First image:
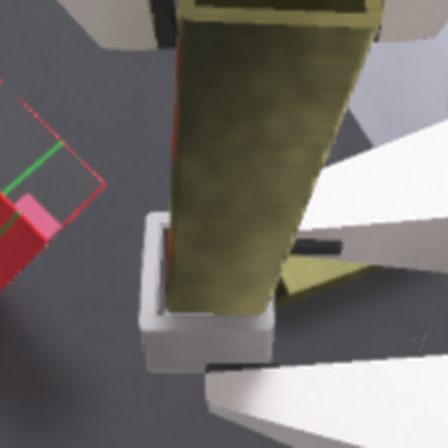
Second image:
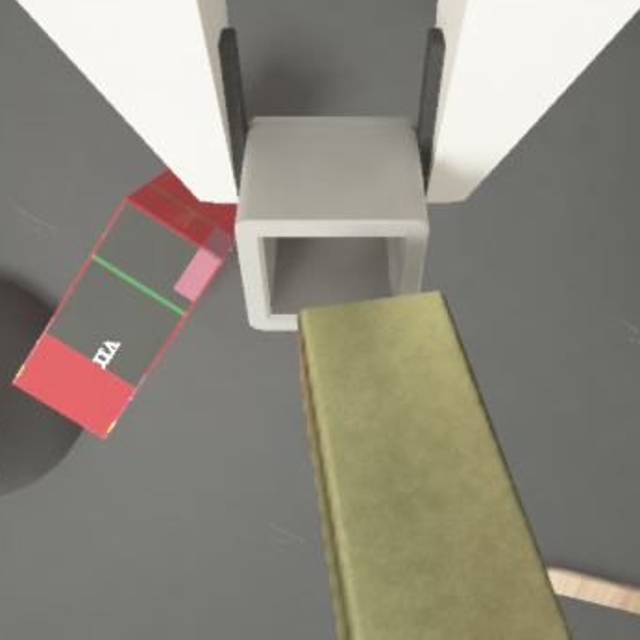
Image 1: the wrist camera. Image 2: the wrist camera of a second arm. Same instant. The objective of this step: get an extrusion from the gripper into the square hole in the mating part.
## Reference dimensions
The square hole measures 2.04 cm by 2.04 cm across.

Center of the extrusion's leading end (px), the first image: (217, 264)
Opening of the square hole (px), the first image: (207, 268)
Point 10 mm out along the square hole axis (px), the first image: (206, 246)
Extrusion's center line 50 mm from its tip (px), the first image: (235, 171)
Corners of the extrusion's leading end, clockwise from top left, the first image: (169, 215), (266, 218), (267, 315), (165, 313)
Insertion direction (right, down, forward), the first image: [-0.02, 0.64, 0.77]
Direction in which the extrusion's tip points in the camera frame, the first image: [-0.09, 0.51, 0.86]
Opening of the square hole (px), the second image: (331, 281)
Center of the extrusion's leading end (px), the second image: (369, 345)
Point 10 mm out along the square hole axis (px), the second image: (331, 337)
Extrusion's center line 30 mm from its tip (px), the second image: (426, 573)
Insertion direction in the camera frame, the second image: [0.00, -0.72, 0.70]
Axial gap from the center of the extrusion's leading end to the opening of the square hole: 12.7 mm
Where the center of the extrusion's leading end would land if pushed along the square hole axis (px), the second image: (366, 272)
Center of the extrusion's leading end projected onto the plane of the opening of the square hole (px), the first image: (217, 291)

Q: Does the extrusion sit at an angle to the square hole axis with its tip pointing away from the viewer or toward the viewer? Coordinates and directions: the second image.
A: Away

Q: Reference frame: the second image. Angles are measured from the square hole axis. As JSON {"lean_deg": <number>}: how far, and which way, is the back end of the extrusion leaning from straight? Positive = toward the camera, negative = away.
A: {"lean_deg": 4}

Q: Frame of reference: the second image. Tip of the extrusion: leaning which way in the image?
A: Left

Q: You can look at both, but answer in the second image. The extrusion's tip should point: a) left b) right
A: b

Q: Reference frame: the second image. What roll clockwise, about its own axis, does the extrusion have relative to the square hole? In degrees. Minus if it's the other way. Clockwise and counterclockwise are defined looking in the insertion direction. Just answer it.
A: 0

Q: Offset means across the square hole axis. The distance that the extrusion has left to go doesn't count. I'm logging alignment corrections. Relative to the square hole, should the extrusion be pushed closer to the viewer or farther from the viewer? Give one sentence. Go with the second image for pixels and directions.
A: It should be pushed farther from the viewer.

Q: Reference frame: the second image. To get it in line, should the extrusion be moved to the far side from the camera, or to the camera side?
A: To the far side from the camera, 2.1 mm.

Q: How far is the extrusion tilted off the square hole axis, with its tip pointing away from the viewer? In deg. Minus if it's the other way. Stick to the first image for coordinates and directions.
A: 10

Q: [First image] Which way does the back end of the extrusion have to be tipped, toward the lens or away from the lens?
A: Away from the lens
